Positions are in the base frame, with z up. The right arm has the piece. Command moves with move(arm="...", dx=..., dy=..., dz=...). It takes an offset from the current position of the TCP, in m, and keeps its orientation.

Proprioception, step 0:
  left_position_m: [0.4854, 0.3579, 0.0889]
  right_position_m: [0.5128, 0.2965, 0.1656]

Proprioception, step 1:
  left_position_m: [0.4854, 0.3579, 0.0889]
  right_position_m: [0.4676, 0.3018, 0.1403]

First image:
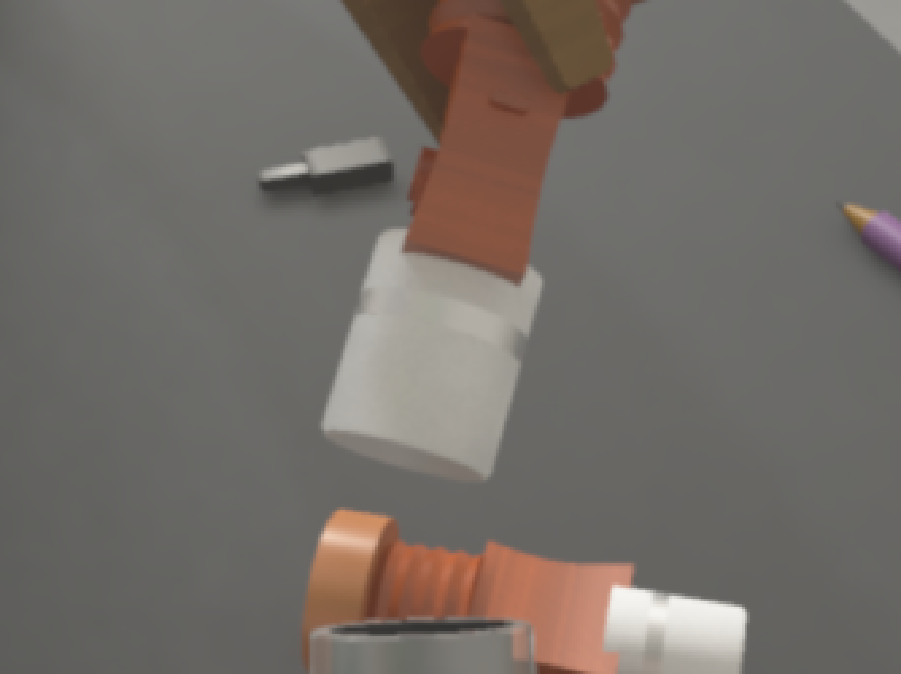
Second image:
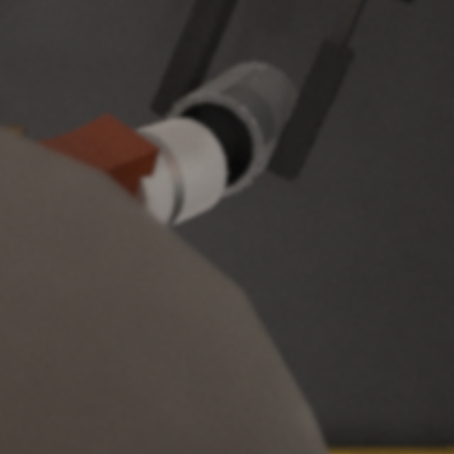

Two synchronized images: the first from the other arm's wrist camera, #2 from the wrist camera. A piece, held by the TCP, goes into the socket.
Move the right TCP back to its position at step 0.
move(arm="right", dx=0.0452, dy=-0.0053, dz=0.0253)
